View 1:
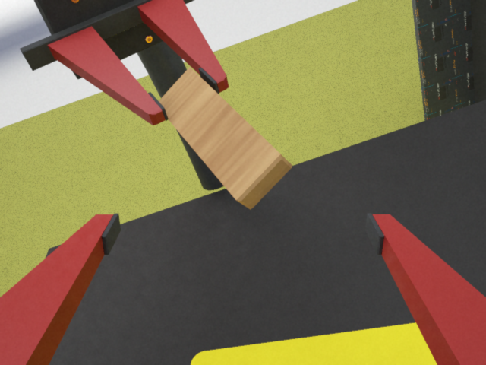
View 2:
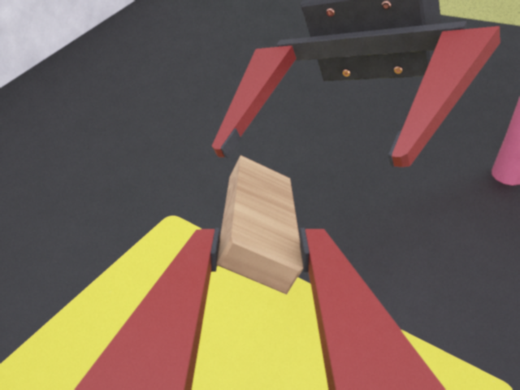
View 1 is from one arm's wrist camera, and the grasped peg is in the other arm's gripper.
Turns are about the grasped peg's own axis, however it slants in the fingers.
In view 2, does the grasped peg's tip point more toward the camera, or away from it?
Away
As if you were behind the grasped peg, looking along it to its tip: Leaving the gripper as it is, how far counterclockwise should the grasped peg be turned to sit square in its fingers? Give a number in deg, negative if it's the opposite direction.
26.4
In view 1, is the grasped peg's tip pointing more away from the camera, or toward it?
Toward
